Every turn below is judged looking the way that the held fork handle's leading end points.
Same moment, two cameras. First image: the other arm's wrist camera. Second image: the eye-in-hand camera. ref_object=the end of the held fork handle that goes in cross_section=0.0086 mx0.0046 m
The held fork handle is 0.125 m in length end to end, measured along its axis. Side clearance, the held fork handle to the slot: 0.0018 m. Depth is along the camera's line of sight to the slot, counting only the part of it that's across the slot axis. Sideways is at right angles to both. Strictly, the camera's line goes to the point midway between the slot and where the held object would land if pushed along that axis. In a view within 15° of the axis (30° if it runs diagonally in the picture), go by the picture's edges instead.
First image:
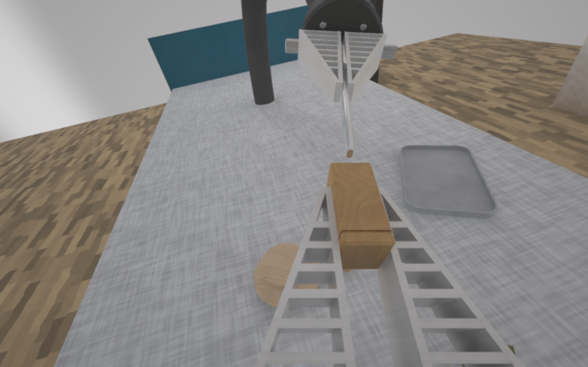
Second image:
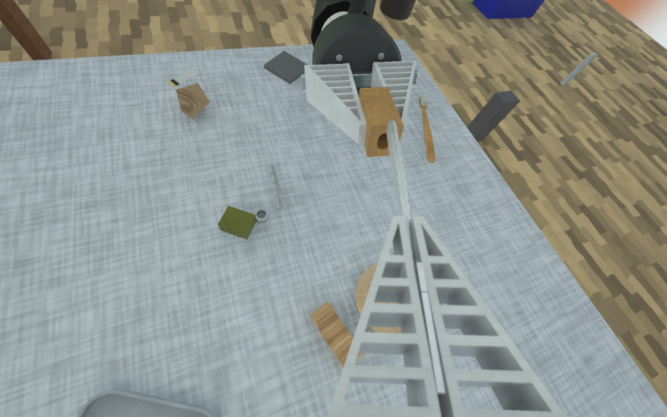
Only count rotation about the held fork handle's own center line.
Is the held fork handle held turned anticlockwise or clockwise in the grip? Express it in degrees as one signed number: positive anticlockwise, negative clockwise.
0
